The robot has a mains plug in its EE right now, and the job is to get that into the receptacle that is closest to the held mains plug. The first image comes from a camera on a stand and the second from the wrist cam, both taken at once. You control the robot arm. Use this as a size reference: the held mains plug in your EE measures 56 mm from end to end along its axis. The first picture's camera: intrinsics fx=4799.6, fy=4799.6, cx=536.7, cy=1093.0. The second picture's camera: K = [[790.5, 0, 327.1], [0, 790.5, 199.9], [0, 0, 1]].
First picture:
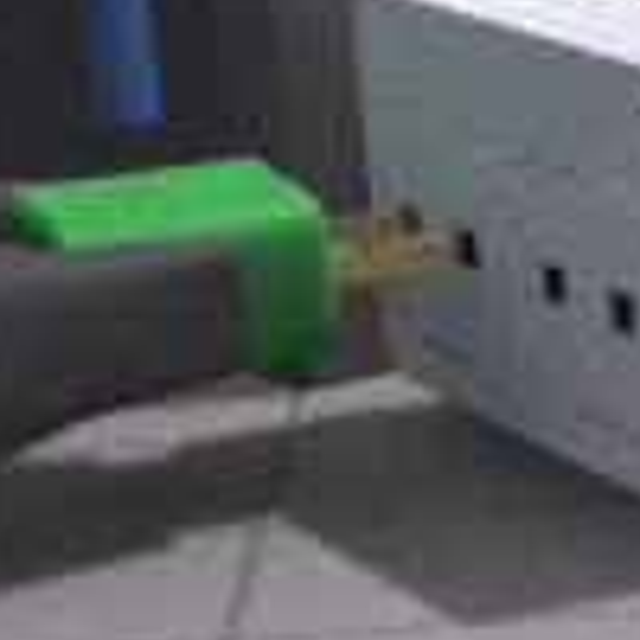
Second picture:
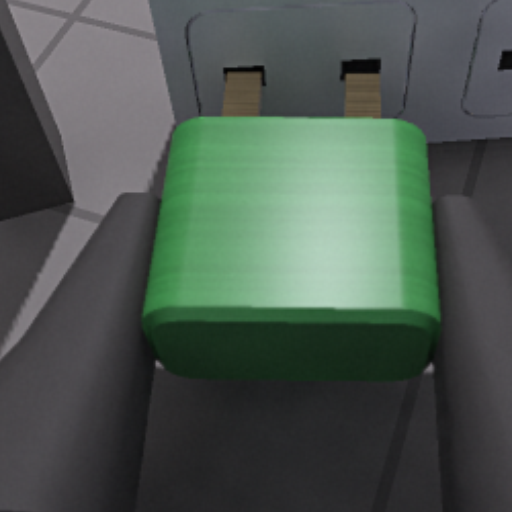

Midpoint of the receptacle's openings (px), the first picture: (438, 236)
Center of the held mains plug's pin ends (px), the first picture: (426, 237)
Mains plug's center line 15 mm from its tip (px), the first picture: (322, 251)
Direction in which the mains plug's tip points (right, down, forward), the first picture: [0.96, -0.17, 0.23]
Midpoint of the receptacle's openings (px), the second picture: (302, 73)
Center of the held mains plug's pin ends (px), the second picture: (303, 78)
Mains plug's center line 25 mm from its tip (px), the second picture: (299, 185)
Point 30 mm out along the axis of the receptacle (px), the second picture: (317, 201)
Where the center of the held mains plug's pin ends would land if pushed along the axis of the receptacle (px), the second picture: (302, 72)
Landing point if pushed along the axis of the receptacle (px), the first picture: (438, 235)
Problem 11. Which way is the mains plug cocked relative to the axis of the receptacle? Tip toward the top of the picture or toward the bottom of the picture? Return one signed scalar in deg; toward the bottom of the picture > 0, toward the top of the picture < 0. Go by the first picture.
1.5
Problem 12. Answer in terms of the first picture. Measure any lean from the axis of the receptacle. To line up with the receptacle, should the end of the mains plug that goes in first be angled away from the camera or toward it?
away
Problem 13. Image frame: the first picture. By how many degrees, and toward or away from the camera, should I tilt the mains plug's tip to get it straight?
6.2 degrees, away from the camera.
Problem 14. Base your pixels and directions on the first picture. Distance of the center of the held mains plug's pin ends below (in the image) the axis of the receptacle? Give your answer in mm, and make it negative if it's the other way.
0
